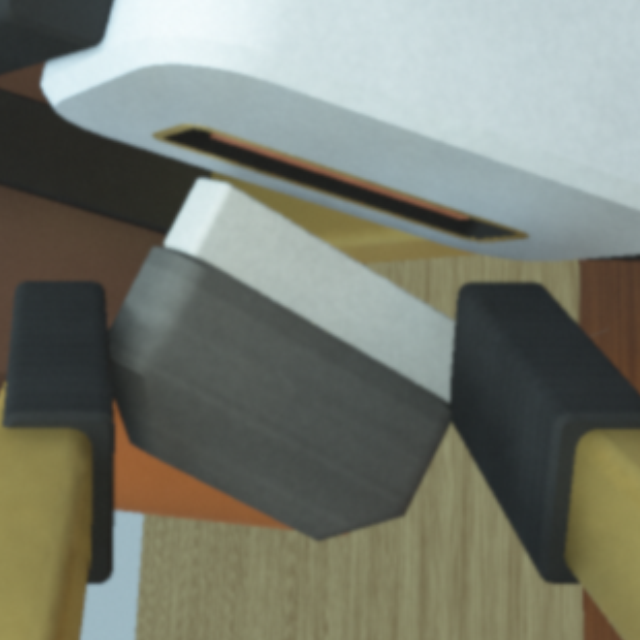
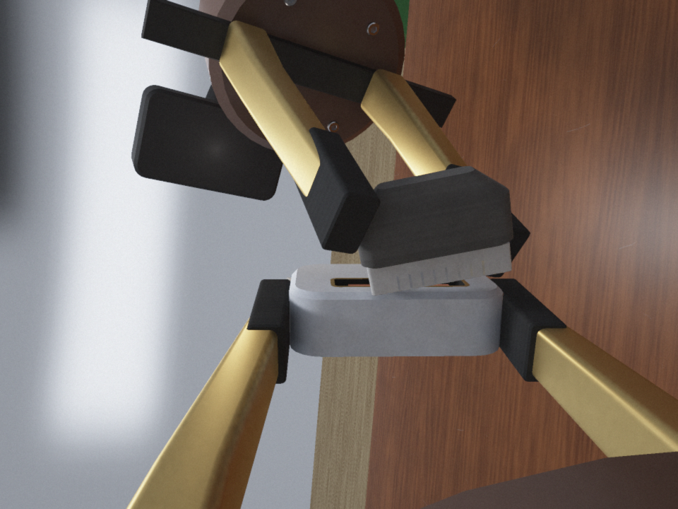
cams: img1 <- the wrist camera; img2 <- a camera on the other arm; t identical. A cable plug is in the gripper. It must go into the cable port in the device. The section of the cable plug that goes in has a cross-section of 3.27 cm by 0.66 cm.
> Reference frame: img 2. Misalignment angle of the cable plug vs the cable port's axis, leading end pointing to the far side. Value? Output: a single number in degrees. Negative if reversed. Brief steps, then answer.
If it were straight, the cable plug would be seen about 76° from end-on
It's seen about 64° from end-on
Its rear end leans 76 - 64 = 12° to the near side, so its leading end points to the far side
Final answer: 12

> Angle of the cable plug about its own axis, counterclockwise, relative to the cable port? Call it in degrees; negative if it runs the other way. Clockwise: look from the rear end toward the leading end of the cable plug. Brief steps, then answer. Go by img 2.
Across its leading end, its midline runs from (371, 290) to (508, 265)
Matched to the cable port, that would run from (371, 292) to (507, 264)
So it's rolled about 3° clockwise
Final answer: -3

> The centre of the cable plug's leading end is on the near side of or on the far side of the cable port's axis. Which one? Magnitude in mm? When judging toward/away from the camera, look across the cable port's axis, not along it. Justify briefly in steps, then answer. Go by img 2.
Img 2: leading end at (439, 278), cable port at (398, 282)
Img 1: leading end at (344, 259), cable port at (344, 186)
Let g be the gap along the axis, d the offset away from img 2's camera, and s the offset to the right in img 2
s ≈ 9.9 mm
In img 2 it looks 1.3 mm out along the axis: 0.97 g + 0.25 d - 0.01 s = 1.3
In img 1 it looks 1.4 mm across the axis (right is positive): 0.65 d + 0.76 s = 1.4
Solving: g = 3.9 mm, d = -9.4 mm
Final answer: near side, 9.4 mm

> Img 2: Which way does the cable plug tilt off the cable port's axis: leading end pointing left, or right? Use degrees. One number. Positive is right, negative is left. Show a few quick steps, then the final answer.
Leading end at (439, 278)
20 mm back along its center line: (427, 198)
If it were straight, that would be at (443, 193)
The difference has a component of 15.7 px left
At about 4.49 px/mm, that's 15.7 / 4.49 = 3.5 mm
Its rear end leans asin(3.5 / 20) = 10° that way, so its leading end points right
Final answer: 10

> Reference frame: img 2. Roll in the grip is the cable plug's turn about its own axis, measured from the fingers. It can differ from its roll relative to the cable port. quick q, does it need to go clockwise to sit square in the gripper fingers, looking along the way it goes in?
no

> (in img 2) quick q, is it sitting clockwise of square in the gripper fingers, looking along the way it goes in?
yes
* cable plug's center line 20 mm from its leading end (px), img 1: (249, 446)
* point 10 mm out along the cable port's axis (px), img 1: (321, 297)
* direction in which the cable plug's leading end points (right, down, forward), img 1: [0.47, -0.88, 0.08]
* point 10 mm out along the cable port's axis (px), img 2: (400, 244)
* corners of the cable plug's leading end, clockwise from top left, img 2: (370, 284), (504, 260), (513, 271), (372, 296)
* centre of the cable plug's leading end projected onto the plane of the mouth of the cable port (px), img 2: (438, 294)
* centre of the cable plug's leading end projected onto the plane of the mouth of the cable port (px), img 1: (352, 220)
